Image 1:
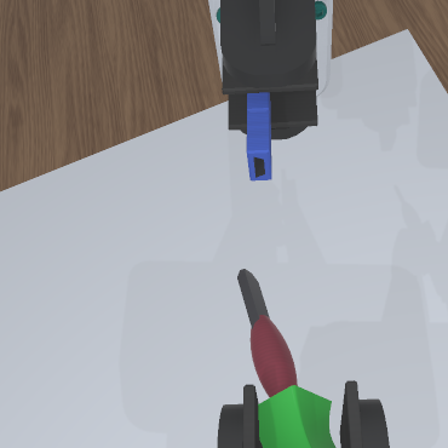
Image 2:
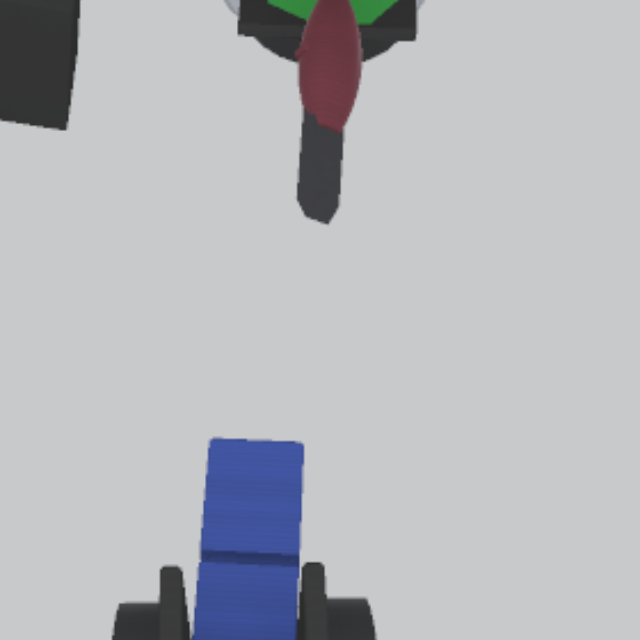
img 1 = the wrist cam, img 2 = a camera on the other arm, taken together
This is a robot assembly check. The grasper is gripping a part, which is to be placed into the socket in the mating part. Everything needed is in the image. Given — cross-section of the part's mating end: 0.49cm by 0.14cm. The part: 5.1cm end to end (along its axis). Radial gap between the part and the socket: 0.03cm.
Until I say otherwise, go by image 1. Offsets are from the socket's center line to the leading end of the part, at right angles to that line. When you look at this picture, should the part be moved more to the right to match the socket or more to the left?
right
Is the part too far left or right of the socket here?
left
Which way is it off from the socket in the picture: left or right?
Left
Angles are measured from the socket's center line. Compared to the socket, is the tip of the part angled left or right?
Left.
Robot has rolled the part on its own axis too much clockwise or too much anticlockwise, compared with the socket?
anticlockwise
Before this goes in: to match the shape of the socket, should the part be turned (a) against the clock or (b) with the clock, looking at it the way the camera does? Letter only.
b
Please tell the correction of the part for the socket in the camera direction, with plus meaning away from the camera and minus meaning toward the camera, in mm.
+5 mm
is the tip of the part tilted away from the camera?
yes
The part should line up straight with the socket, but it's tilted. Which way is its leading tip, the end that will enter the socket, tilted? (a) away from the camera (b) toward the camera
a
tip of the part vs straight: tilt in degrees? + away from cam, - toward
+2.6°
